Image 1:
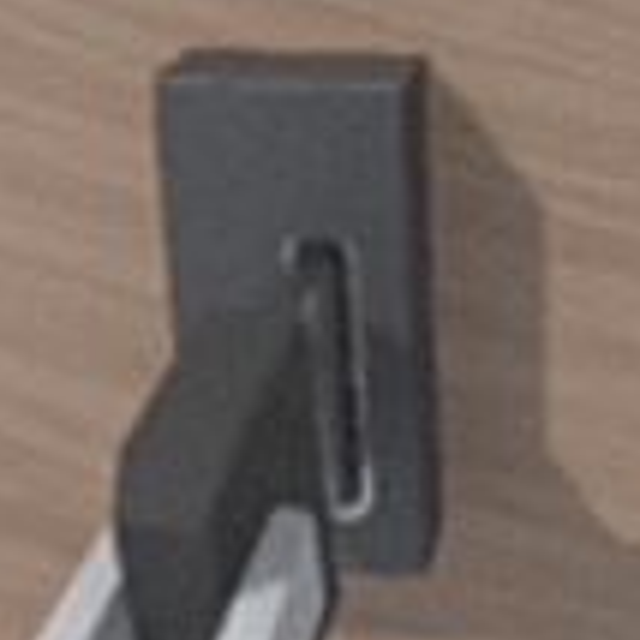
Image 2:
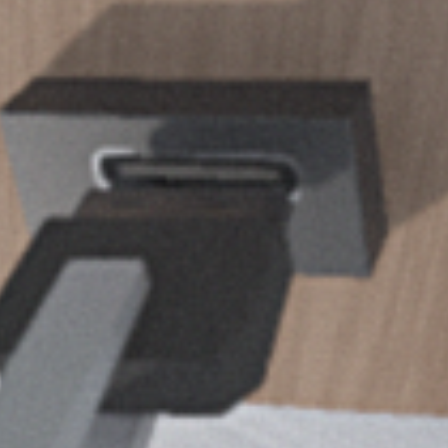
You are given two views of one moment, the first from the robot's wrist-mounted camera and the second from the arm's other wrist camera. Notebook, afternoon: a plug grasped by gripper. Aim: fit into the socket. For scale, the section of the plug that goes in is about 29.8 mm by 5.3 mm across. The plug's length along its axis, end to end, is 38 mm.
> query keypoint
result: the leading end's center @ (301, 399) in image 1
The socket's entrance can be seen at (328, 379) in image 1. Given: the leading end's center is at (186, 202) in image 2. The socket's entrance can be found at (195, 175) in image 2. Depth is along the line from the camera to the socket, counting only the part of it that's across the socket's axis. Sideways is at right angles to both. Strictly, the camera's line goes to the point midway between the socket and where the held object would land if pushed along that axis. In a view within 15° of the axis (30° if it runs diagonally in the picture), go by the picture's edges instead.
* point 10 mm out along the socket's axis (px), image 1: (306, 424)
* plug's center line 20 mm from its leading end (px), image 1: (246, 521)
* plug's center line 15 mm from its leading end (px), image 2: (157, 265)
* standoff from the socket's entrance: 5 mm
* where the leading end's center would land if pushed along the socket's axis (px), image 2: (197, 186)
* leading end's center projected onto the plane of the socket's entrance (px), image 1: (311, 379)
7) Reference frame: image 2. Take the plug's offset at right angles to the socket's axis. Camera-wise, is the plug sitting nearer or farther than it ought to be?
farther
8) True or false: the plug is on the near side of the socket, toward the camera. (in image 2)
False
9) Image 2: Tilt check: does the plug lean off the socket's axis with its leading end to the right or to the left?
left
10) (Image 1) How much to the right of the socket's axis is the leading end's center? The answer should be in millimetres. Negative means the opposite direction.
-1
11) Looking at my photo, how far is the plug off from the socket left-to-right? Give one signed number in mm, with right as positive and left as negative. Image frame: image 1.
-1 mm
